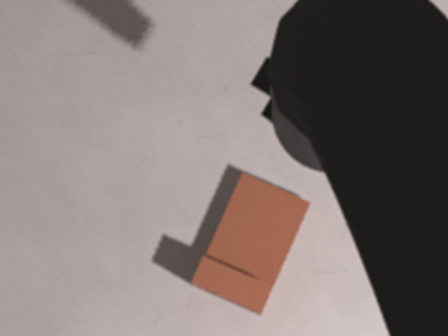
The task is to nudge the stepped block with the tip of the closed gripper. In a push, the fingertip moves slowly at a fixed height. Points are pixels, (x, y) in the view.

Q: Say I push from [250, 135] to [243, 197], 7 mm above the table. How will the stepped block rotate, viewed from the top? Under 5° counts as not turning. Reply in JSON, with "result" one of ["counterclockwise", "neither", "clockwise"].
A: {"result": "neither"}
